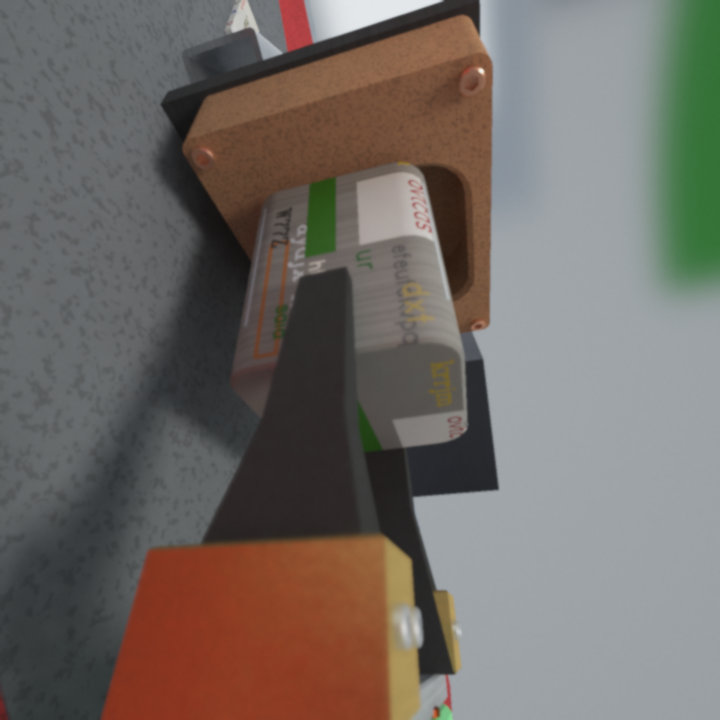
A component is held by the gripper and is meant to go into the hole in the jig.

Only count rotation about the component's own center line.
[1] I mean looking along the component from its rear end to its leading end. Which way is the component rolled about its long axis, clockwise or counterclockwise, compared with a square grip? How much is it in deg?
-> 2.2 degrees clockwise

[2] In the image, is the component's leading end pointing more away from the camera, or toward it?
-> away

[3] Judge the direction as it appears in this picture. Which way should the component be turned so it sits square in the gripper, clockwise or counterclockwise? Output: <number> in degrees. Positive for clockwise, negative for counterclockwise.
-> -2.2

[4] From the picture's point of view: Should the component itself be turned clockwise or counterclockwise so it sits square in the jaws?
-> counterclockwise

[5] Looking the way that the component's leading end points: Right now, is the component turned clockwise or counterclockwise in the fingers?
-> clockwise
